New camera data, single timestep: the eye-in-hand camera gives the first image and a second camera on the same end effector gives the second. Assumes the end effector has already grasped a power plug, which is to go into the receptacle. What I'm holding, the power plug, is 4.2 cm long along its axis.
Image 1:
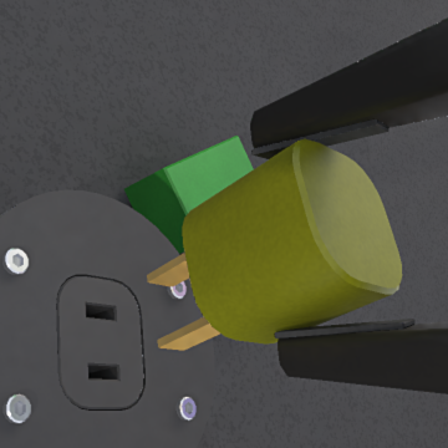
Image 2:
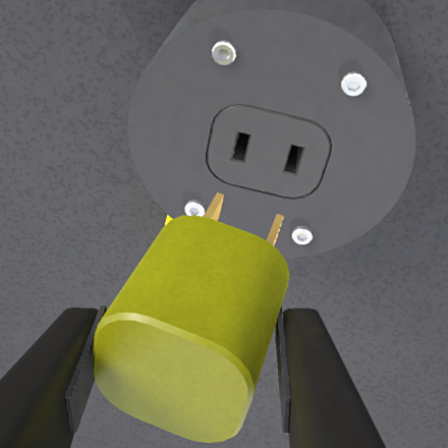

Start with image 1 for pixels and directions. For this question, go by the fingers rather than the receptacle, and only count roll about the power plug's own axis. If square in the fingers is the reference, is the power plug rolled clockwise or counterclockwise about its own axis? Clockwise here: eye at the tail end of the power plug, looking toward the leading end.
clockwise

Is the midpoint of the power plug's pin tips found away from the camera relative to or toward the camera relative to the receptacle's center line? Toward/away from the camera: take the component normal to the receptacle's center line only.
toward

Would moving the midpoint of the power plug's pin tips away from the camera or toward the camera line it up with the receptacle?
away

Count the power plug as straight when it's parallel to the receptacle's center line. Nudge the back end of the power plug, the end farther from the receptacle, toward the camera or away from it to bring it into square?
Toward the camera

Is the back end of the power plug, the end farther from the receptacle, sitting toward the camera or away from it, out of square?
Away from it

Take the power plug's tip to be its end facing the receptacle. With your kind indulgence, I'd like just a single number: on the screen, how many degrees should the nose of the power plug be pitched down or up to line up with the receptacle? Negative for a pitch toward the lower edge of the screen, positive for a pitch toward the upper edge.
+8°

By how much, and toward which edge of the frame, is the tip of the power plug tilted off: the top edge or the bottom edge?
8° toward the bottom edge
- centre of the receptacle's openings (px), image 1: (102, 341)
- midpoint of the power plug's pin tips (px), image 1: (163, 313)
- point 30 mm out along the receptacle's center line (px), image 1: (206, 312)
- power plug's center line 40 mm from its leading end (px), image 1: (343, 218)
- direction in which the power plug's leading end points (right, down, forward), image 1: [-0.66, 0.39, 0.64]
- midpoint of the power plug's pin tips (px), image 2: (247, 214)
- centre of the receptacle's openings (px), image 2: (267, 153)
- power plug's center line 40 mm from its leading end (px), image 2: (171, 375)
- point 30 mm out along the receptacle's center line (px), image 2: (250, 237)
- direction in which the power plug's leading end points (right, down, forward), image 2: [0.27, -0.49, 0.82]
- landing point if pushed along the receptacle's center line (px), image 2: (259, 159)
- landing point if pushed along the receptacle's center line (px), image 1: (94, 334)

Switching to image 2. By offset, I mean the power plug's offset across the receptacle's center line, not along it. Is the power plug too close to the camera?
No.

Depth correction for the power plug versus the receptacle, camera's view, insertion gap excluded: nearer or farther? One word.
nearer
